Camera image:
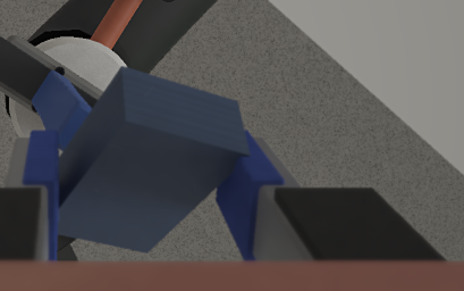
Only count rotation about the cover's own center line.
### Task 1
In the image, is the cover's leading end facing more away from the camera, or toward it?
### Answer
away

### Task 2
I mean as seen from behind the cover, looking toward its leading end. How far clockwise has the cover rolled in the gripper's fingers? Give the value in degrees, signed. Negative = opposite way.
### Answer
23

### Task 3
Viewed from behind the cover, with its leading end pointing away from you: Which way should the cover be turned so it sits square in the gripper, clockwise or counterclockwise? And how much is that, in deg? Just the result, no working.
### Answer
23° counterclockwise
